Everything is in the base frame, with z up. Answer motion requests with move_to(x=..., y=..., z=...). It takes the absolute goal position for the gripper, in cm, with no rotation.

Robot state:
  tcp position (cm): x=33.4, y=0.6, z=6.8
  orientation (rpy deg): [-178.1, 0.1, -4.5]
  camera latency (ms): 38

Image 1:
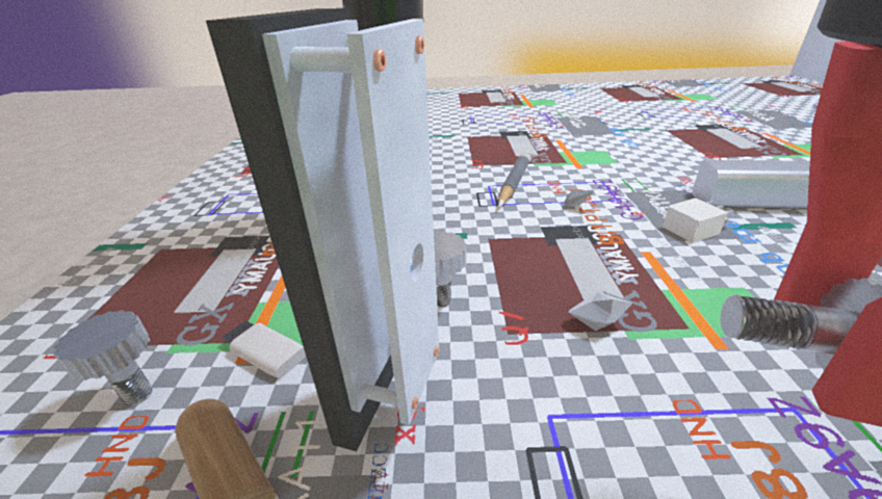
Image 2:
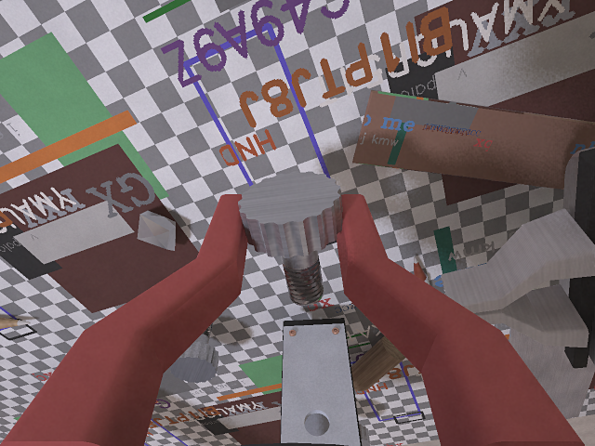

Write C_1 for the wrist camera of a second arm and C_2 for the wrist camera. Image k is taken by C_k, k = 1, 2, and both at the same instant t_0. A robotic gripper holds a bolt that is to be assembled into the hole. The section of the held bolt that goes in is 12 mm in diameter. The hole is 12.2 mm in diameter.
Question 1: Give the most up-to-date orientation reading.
[-178.1, 0.1, -4.5]
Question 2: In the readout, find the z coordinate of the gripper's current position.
6.8
